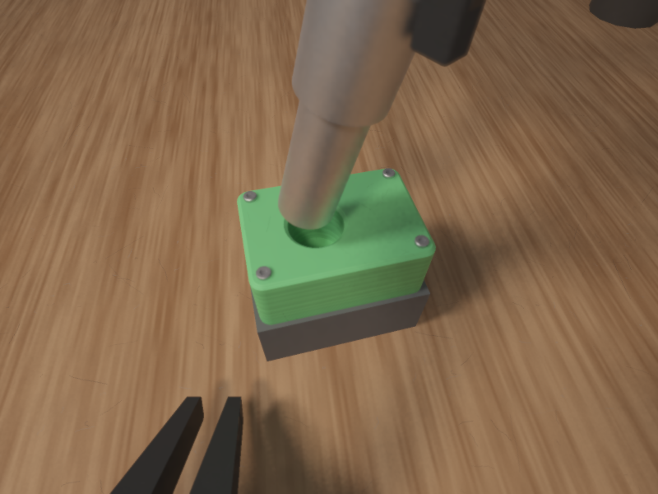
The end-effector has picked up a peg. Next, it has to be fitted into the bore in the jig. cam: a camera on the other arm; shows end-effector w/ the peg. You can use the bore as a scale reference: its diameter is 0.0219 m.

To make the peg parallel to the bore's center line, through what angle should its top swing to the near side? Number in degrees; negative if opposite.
-3
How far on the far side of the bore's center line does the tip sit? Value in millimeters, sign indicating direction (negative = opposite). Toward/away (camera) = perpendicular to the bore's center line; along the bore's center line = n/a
-6
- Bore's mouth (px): (315, 222)
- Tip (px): (306, 206)
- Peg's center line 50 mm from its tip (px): (348, 71)
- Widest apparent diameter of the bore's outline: 57 px
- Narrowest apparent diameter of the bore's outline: 44 px
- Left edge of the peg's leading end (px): (277, 202)
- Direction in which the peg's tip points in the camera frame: [-0.25, 0.54, 0.80]
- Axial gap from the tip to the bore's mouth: 16 mm
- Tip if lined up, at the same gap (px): (315, 192)
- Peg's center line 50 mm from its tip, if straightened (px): (298, 61)
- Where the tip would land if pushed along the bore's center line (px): (307, 235)
